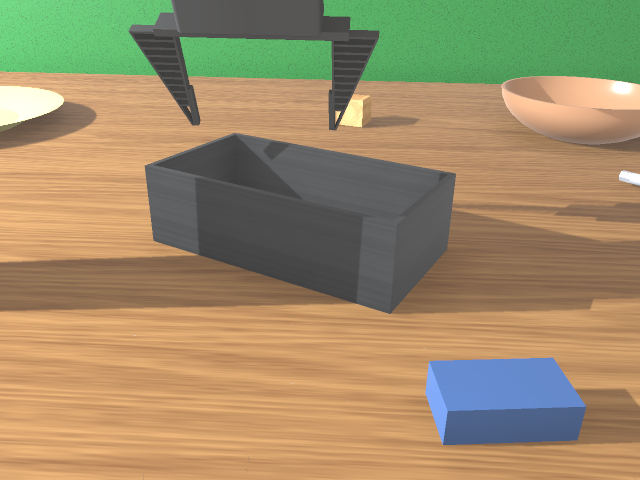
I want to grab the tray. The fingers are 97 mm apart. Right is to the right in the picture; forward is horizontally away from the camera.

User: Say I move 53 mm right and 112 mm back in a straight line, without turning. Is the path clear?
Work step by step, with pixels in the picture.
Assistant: Path of the gripper's tip: [264, 125] to [339, 177]
Height above the table: 72 mm to 72 mm
Nothing is in the way.
Answer: Yes.
